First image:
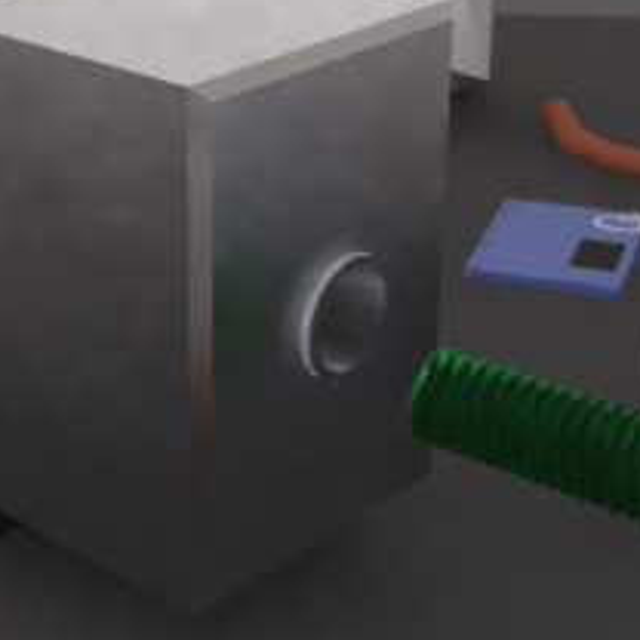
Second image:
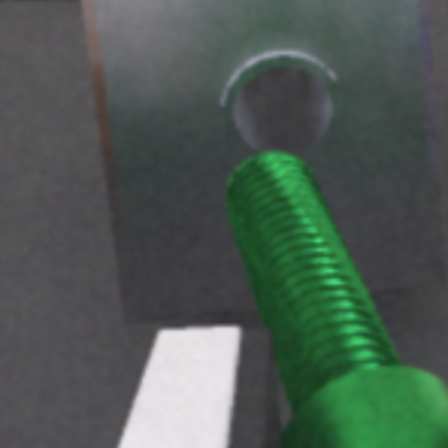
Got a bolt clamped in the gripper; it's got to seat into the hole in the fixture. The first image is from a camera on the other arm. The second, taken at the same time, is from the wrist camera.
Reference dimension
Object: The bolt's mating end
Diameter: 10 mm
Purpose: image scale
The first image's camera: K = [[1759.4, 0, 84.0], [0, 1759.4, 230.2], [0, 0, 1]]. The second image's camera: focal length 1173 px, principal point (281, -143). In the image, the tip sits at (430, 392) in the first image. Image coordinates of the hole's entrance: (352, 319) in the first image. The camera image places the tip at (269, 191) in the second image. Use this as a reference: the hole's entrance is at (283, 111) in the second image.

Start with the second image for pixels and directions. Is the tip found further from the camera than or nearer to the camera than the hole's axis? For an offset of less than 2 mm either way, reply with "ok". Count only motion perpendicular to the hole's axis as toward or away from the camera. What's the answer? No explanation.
further
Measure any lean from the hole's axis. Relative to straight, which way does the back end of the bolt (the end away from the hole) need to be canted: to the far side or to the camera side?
Camera side
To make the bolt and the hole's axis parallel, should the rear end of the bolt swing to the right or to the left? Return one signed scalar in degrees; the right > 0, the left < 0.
-8
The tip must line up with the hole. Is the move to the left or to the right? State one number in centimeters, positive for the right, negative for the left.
+0.29
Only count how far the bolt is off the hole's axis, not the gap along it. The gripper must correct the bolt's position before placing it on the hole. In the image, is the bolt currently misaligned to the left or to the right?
To the left
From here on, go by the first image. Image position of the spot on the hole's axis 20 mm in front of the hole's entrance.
(517, 381)
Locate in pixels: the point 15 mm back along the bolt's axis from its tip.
(573, 443)
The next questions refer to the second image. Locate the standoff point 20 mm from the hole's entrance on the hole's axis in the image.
(300, 201)
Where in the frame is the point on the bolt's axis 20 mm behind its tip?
(316, 310)
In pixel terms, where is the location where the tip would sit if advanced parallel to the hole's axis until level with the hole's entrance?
(261, 137)
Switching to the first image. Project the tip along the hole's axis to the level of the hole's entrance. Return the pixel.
(334, 354)
